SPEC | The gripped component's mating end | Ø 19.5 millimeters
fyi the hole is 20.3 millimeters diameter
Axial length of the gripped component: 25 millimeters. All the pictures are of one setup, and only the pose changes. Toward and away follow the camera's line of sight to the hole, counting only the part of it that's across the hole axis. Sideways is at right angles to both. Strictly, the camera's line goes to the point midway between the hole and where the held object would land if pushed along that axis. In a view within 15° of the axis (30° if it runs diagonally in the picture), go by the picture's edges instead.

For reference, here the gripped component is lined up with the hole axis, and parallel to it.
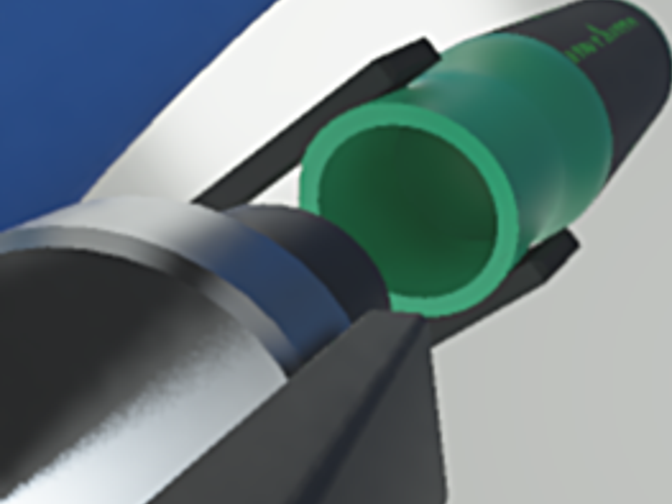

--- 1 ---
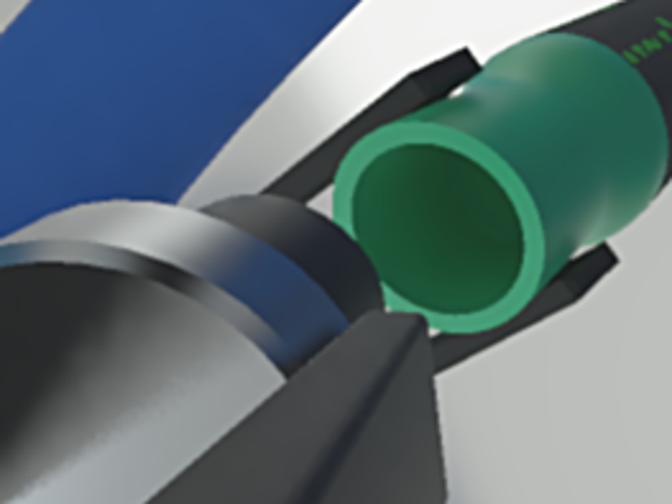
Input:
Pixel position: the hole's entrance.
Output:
(437, 232)
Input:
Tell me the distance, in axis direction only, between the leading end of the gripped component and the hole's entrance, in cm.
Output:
2.76 cm

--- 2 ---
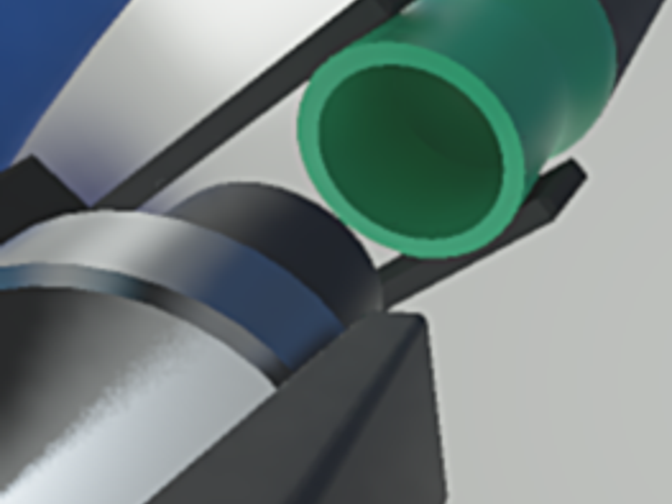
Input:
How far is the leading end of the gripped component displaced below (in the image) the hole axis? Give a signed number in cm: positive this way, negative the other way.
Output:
0.00
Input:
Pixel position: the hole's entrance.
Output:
(411, 156)
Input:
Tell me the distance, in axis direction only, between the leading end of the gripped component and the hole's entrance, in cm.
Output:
3.00 cm

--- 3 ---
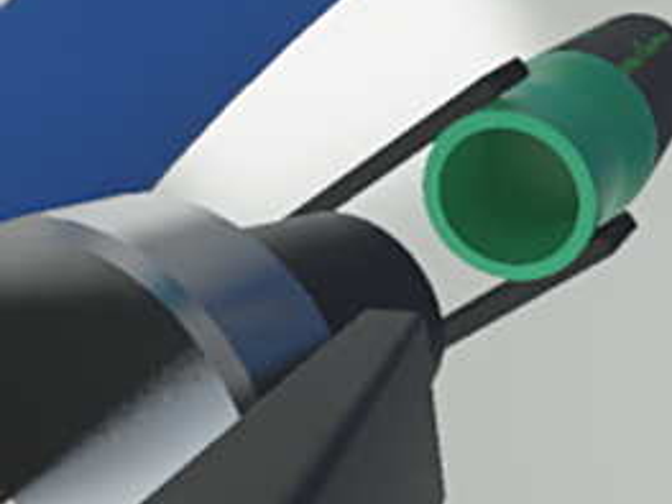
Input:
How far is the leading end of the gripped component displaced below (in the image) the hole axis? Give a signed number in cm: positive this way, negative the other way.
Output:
-0.52
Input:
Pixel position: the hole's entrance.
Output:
(509, 198)
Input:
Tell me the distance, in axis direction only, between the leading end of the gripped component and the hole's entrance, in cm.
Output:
6.05 cm

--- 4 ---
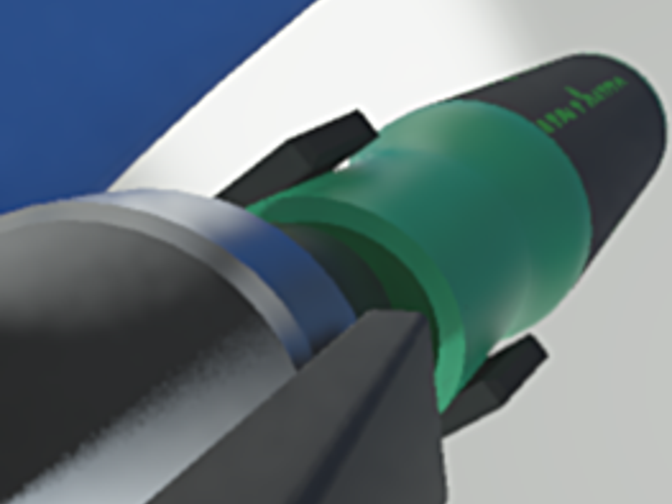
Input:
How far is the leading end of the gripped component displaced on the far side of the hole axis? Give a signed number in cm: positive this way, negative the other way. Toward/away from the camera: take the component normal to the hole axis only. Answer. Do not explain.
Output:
0.04
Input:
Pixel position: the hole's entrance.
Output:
(328, 330)
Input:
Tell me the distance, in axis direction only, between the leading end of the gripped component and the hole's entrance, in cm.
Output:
0.28 cm

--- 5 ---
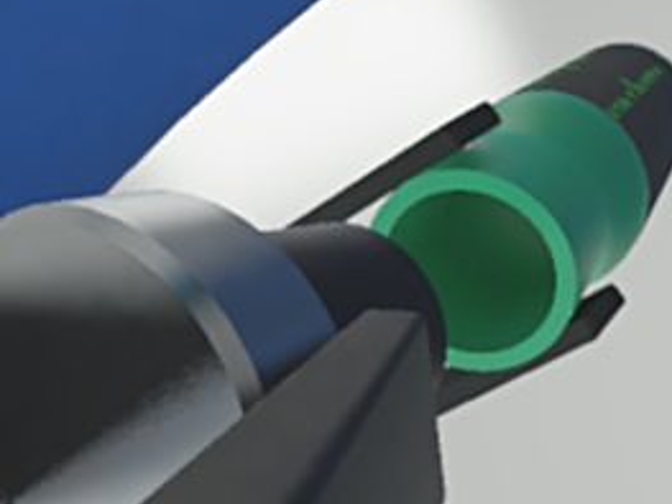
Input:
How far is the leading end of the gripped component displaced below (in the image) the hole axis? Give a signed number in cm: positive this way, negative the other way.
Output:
-0.53
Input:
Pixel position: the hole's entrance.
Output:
(470, 274)
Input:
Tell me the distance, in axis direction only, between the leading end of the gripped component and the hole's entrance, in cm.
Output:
3.15 cm

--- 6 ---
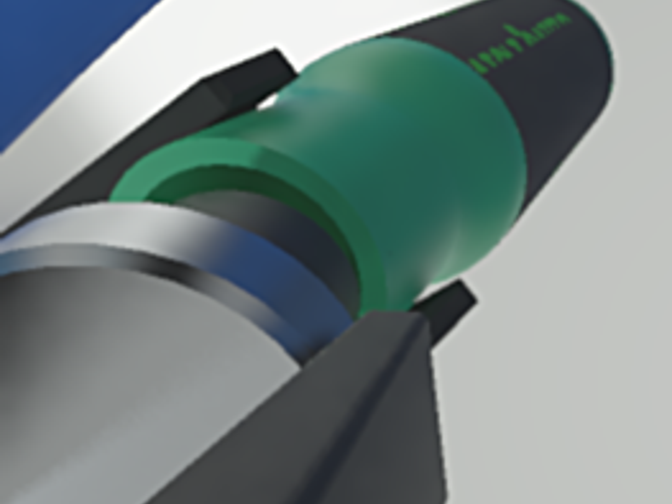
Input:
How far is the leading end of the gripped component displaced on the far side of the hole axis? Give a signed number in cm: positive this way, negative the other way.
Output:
-0.23
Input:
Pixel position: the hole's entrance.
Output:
(247, 274)
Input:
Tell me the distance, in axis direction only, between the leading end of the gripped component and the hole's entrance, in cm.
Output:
0.50 cm

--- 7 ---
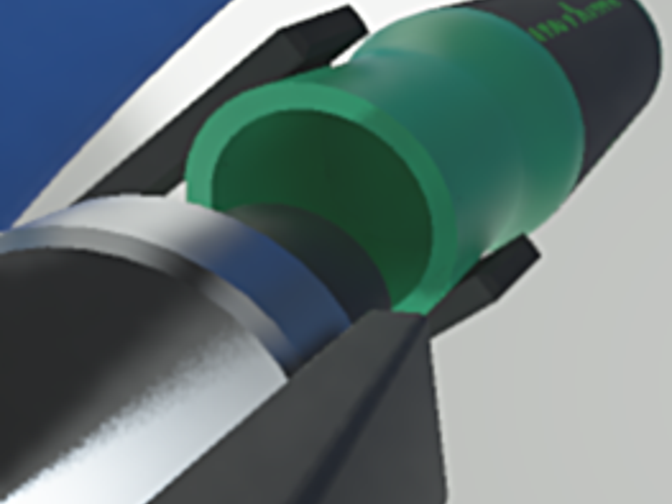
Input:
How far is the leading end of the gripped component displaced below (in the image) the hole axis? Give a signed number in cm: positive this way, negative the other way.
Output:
0.51
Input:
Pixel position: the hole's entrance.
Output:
(322, 219)
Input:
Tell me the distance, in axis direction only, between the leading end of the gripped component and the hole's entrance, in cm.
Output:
0.86 cm
